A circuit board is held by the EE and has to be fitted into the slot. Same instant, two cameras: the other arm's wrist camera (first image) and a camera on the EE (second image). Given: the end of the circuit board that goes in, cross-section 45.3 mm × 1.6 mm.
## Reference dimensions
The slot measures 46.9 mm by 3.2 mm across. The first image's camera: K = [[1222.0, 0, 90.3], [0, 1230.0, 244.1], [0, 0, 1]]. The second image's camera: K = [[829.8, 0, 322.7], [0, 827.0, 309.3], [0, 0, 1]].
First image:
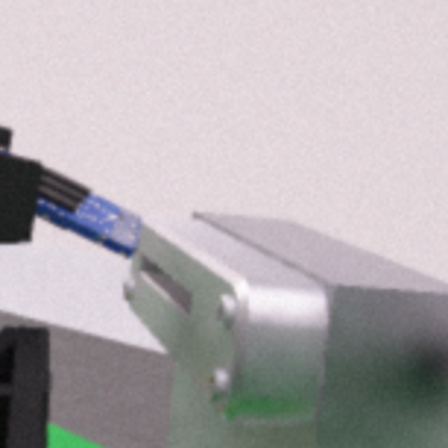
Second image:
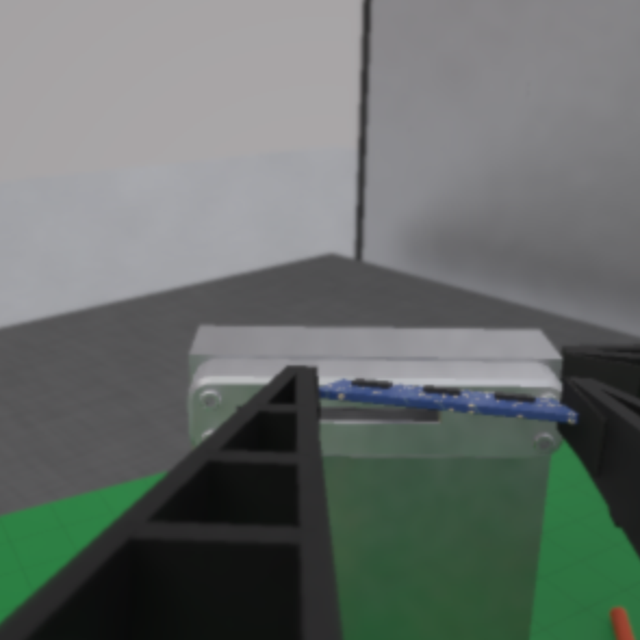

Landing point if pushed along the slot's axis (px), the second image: (439, 374)

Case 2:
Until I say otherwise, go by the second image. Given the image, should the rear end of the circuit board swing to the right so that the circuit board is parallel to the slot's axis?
Yes

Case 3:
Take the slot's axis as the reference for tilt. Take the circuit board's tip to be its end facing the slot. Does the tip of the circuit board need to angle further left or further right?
Further left
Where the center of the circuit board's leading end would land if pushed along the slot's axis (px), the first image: (196, 241)
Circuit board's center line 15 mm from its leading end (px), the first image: (51, 194)
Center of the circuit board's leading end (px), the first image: (137, 236)
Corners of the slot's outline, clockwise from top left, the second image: (237, 407), (439, 409), (438, 422), (237, 420)

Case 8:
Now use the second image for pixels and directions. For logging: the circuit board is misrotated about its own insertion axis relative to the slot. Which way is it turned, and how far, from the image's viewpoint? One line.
clockwise 2 degrees

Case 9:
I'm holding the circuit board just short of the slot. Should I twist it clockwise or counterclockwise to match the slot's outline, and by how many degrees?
Counterclockwise, 2 degrees.
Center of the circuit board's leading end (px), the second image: (445, 392)
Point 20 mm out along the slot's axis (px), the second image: (341, 456)

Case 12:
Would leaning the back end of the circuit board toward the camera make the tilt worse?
Yes
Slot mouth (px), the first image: (162, 282)
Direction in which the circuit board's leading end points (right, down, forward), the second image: [0.16, 0.03, 0.99]
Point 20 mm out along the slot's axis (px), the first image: (51, 273)

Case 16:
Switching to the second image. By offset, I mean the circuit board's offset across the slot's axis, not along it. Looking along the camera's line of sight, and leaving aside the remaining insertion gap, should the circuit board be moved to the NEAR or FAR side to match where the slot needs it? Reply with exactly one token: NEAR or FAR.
FAR

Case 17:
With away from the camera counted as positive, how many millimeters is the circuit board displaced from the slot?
-4.6 mm

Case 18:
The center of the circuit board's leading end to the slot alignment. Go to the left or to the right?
Left

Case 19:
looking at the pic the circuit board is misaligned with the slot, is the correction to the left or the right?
to the left
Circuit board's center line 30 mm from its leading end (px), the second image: (443, 402)
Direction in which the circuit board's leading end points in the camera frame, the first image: [0.90, 0.44, -0.01]
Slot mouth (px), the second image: (338, 415)

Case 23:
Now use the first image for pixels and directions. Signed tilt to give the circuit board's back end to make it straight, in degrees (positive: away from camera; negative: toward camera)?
-8°

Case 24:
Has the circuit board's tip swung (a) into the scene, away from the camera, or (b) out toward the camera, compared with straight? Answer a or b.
b
